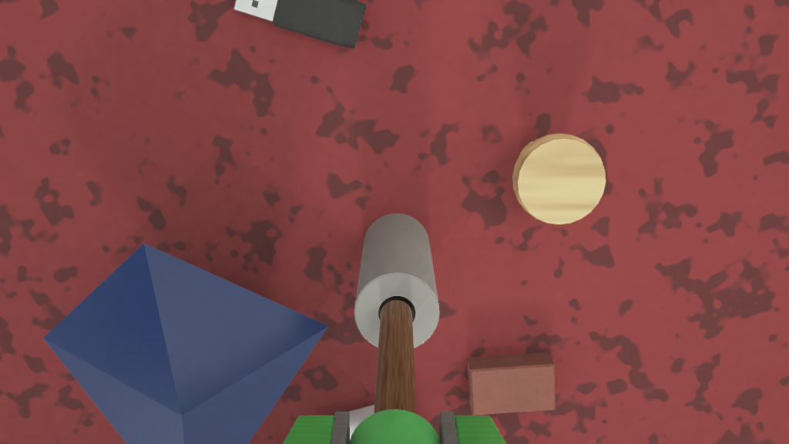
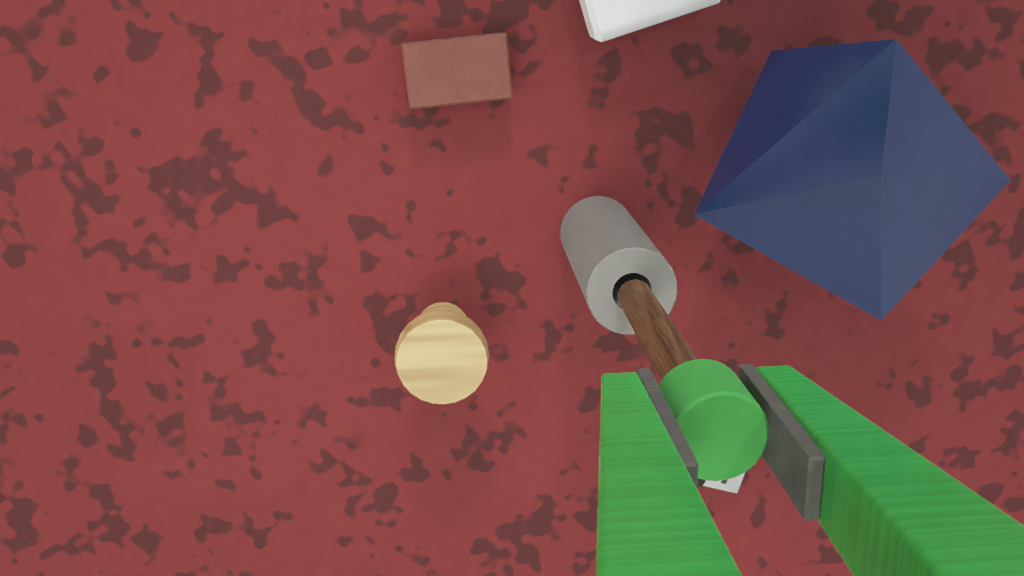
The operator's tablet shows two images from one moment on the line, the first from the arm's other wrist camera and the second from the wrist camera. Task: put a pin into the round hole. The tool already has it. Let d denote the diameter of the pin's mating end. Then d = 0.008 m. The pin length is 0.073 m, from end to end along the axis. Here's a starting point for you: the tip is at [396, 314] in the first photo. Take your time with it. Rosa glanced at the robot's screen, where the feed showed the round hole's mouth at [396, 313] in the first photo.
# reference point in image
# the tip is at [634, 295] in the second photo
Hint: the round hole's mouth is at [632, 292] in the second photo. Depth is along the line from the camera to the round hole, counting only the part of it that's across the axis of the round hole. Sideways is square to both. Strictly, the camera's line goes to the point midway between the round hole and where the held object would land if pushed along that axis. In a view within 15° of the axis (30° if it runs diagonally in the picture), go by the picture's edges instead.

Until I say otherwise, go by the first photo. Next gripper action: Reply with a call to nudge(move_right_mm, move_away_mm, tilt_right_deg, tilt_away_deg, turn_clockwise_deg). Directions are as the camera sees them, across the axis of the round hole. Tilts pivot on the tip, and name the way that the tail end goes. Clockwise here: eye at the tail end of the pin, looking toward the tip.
nudge(0.1, 0.3, 0, 0, 0)
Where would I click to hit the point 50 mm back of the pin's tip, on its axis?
[395, 422]
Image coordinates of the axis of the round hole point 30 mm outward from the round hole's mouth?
[397, 368]
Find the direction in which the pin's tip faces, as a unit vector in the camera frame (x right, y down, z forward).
[0.01, -0.27, 0.96]
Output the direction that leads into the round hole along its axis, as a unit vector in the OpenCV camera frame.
[0.00, -0.27, 0.96]
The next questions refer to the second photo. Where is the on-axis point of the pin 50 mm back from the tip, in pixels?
[686, 380]
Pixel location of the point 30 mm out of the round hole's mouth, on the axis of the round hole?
[658, 337]
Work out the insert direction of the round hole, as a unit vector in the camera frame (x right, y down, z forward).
[-0.06, -0.30, 0.95]
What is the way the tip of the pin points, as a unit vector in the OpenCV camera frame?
[-0.06, -0.30, 0.95]
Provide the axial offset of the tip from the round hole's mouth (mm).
1.8 mm
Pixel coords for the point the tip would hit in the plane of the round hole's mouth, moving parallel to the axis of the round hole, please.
[632, 293]
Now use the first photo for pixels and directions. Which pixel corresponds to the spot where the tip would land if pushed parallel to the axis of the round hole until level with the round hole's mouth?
[396, 312]
